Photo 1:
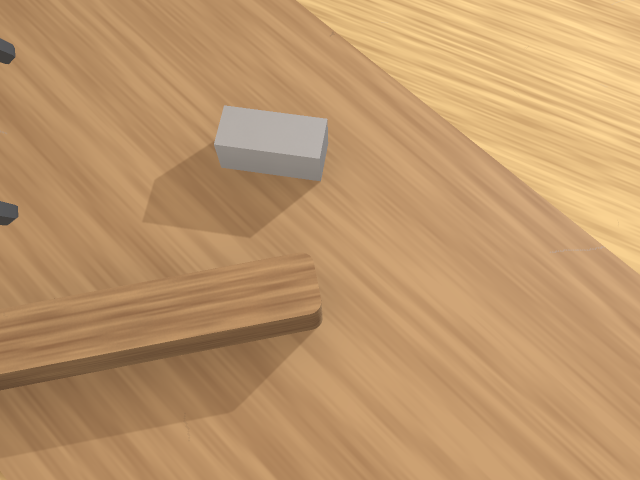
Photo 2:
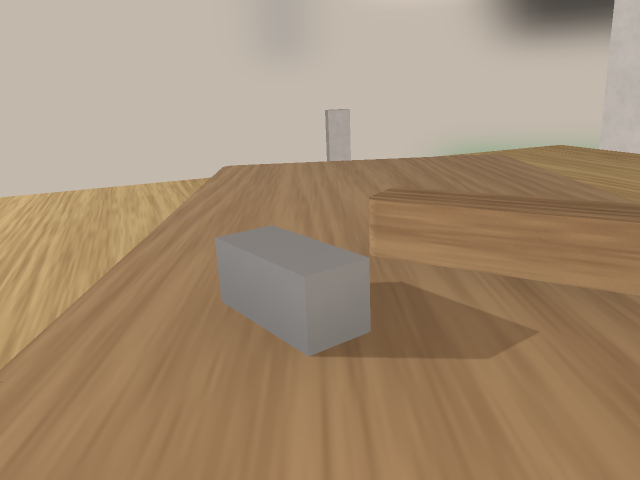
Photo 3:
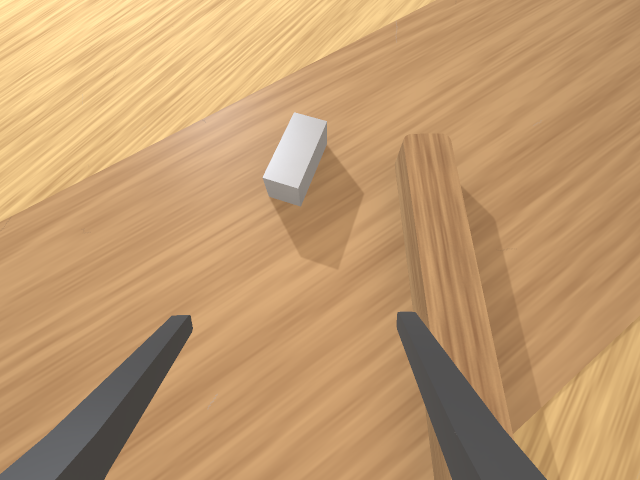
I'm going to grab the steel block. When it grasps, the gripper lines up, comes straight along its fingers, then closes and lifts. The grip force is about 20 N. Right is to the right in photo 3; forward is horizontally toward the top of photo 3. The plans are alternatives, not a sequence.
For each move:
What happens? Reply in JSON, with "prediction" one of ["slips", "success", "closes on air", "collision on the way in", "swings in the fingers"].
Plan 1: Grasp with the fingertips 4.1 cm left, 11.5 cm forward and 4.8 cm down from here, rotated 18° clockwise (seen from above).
{"prediction": "collision on the way in"}
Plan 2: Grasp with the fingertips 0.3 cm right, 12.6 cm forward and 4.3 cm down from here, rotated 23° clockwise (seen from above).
{"prediction": "success"}
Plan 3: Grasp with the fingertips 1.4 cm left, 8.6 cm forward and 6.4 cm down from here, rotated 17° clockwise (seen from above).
{"prediction": "collision on the way in"}
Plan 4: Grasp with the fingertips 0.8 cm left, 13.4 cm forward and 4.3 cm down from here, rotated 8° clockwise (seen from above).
{"prediction": "slips"}
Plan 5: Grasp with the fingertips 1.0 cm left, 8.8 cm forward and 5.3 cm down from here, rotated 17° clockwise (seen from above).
{"prediction": "success"}
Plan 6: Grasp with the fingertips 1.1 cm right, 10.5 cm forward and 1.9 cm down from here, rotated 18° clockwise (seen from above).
{"prediction": "closes on air"}
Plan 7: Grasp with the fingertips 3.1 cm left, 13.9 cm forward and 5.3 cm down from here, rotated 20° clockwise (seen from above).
{"prediction": "collision on the way in"}
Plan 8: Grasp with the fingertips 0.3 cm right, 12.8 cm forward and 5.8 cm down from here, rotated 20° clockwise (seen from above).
{"prediction": "success"}
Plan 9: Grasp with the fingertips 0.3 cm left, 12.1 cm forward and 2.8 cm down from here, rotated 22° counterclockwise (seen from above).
{"prediction": "closes on air"}
